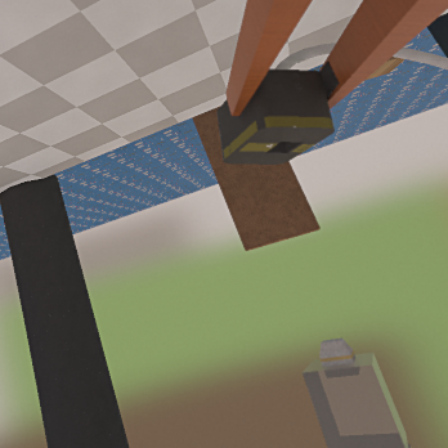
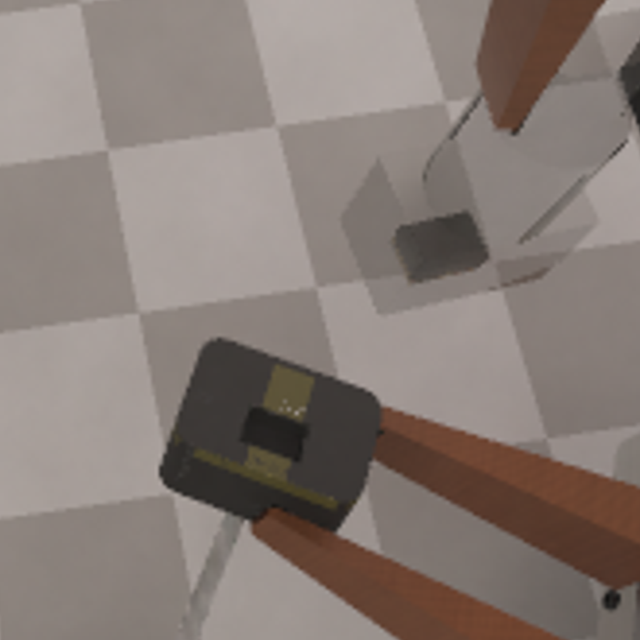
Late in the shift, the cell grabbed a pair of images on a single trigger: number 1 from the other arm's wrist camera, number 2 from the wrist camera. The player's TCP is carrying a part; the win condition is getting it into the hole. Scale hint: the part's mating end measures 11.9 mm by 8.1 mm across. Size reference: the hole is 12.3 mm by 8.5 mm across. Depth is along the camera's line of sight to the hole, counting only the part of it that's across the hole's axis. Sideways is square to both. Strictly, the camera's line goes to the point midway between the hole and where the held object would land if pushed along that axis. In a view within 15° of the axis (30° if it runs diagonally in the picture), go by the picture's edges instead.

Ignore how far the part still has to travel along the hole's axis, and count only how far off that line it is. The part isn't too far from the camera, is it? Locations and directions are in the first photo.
No, it isn't.
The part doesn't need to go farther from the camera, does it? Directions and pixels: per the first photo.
Yes, it does.
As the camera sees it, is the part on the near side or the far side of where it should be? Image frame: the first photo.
the near side
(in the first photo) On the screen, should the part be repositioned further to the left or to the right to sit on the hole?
It should be repositioned further to the left.
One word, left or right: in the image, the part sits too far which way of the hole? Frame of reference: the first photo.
right
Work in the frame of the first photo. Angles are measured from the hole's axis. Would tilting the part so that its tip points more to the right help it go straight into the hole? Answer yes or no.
yes
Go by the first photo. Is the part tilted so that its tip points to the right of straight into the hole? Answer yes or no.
no
